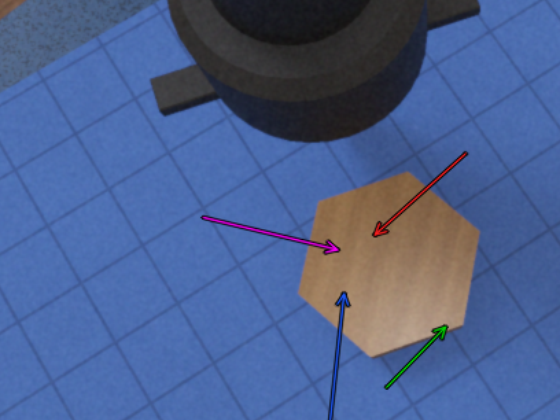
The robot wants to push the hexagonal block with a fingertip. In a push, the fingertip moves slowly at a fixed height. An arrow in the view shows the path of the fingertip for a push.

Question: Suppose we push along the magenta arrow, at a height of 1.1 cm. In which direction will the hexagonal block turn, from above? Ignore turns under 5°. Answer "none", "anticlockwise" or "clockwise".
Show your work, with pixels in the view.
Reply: The push goes from [203, 217] to [337, 249].
In the view, it goes mostly right.
The center of mass is at [390, 265].
The push's line passes through the center of mass.
Pushing right, through the center of mass, slides it with almost no turn.
Answer: none
